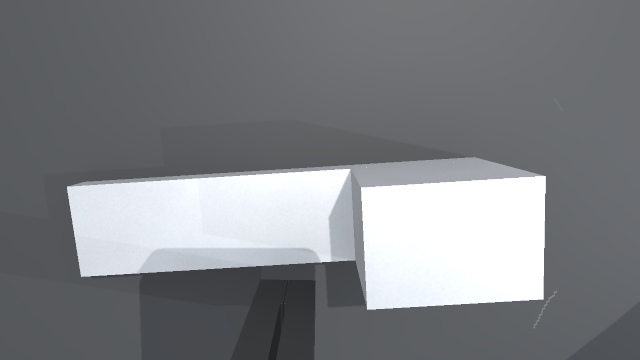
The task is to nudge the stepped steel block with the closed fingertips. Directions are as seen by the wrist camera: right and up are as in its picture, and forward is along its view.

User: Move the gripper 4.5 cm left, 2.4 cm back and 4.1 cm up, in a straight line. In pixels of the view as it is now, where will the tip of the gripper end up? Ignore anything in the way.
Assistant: (113, 183)

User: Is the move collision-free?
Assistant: Yes
